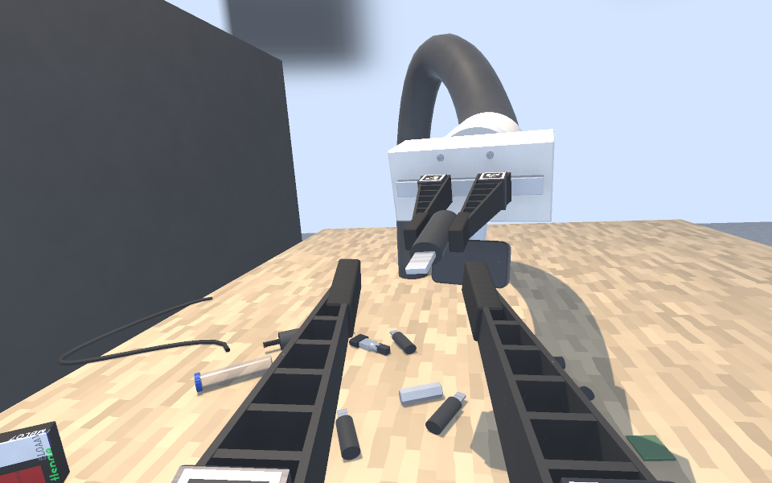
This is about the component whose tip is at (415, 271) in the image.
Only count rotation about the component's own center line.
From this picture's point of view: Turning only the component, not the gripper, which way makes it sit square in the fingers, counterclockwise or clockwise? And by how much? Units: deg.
Clockwise, 6°
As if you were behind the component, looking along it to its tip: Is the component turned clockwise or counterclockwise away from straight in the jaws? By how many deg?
Clockwise, 6°
